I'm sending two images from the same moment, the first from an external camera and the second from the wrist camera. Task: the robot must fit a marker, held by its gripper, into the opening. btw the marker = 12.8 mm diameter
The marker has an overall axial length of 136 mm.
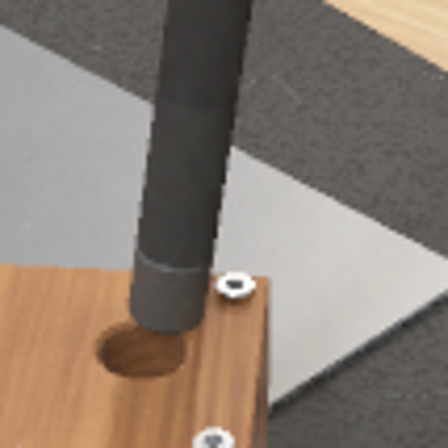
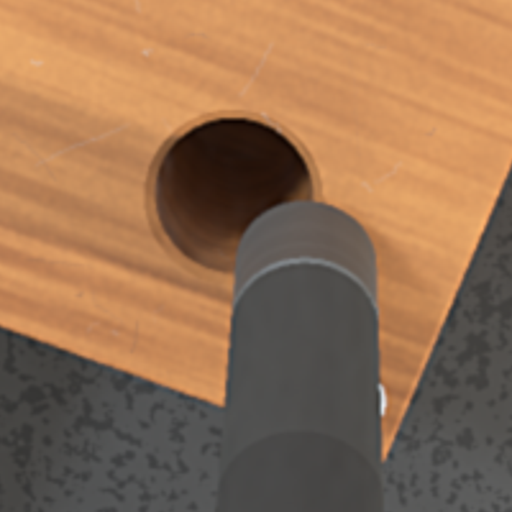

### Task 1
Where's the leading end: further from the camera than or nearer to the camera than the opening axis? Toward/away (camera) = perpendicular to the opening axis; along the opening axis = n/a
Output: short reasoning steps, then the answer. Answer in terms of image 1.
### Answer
Image 1: leading end at [165, 315], opening at [143, 348]
Image 2: leading end at [306, 261], opening at [233, 199]
Let g be the gap along the axis, d the offset away from image 1's camera, and s the offset to the right in image 1
s ≈ 3.8 mm
In image 1 it looks 5.3 mm out along the axis: 0.8 g + 0.6 d = 5.3
In image 2 it looks 7.3 mm across the axis (right is positive): 1.0 d - 0.08 s = 7.3
Solving: g = 0.9 mm, d = 7.6 mm
Answer: further

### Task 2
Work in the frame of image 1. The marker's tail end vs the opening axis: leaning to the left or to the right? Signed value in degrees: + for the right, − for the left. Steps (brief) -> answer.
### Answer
Leading end at [165, 315]
50 mm back along its center line: [203, 46]
If it were straight, that would be at [161, 50]
The difference has a component of 43.0 px to the right
At about 6.57 px/mm, that's 43.0 / 6.57 = 6.5 mm
Its tail end leans asin(6.5 / 50) = 7° that way, so its leading end points to the left
Answer: 7

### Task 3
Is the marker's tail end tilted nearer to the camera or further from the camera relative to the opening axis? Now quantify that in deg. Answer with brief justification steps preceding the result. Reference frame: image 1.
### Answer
If it were straight, the marker would be seen about 54° from end-on
It's seen about 56° from end-on
Its tail end leans 56 - 54 = 2° further from the camera, so its leading end points nearer to the camera
Answer: 2° further
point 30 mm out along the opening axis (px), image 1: [139, 193]
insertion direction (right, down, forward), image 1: [0.00, 0.80, 0.60]
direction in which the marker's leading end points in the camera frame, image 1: [-0.13, 0.82, 0.56]
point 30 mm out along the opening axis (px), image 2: [217, 306]
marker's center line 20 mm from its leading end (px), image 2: [303, 365]
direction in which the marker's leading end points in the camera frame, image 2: [0.02, -0.57, 0.82]
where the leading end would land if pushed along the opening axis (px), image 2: [306, 258]
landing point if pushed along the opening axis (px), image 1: [165, 320]

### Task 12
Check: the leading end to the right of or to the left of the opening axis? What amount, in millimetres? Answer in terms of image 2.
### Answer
7.1 mm right

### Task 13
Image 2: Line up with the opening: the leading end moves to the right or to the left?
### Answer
left

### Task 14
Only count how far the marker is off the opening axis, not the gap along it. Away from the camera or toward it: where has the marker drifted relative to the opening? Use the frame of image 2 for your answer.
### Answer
Away from it

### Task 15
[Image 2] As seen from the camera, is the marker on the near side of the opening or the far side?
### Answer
far

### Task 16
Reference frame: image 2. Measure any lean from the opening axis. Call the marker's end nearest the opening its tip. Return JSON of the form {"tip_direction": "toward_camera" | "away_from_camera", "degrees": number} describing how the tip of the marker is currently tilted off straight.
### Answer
{"tip_direction": "toward_camera", "degrees": 8}

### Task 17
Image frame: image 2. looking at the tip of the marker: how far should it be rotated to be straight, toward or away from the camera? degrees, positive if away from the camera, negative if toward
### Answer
+8°
